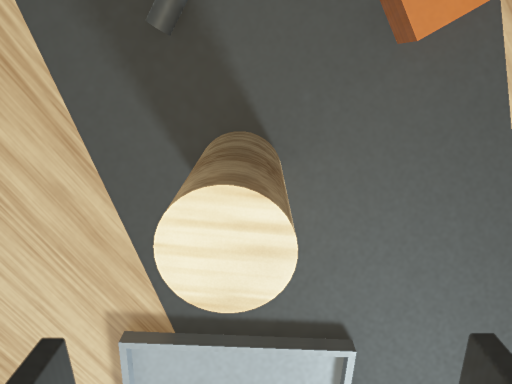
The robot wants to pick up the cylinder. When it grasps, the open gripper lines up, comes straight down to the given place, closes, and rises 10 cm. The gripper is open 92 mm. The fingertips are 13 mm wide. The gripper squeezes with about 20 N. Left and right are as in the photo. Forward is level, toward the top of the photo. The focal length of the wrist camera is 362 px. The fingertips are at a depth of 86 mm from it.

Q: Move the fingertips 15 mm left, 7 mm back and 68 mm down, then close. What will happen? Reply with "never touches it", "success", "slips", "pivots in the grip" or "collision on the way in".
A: success

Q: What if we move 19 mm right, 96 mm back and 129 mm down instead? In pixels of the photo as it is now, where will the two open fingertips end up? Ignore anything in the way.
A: [221, 325] and [361, 323]

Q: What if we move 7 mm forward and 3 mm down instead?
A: [74, 329] and [460, 325]
